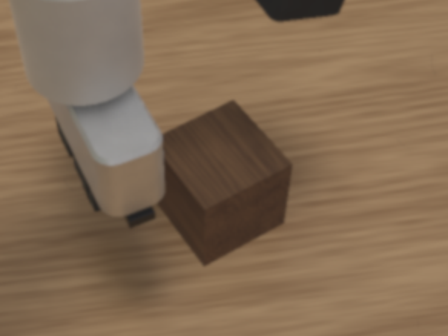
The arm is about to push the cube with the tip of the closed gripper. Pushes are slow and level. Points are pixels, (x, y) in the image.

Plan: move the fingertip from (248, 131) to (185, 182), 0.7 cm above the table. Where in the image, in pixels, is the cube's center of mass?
(218, 182)

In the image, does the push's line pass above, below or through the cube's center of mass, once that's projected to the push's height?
Above it

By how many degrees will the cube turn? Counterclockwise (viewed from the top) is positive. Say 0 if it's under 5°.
41
